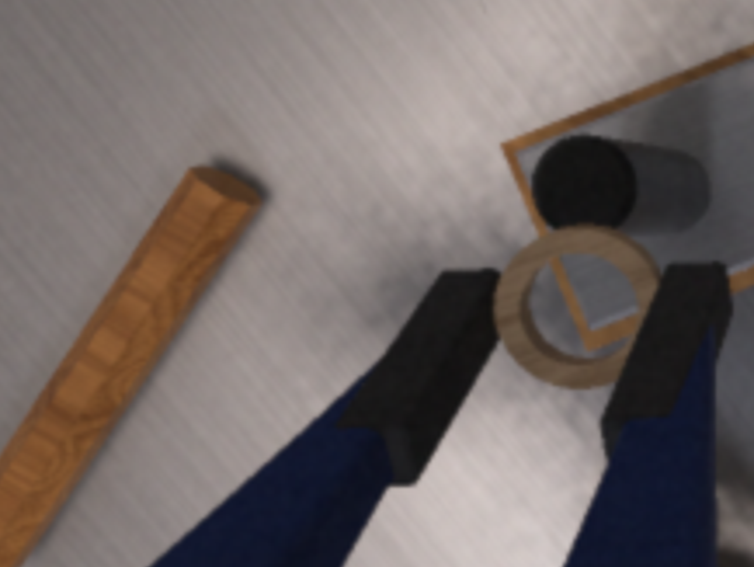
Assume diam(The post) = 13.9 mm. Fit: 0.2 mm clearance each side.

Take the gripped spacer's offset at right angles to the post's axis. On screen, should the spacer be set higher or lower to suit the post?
higher
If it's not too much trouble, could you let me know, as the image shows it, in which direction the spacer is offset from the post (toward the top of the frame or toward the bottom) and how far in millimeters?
Toward the bottom of the frame, 15.1 mm
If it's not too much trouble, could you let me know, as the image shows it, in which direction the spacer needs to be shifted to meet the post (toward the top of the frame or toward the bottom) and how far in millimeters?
Toward the top of the frame, 15.1 mm
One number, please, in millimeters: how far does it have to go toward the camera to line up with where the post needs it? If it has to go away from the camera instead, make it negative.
-0.7 mm
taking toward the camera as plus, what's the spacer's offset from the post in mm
+0.7 mm
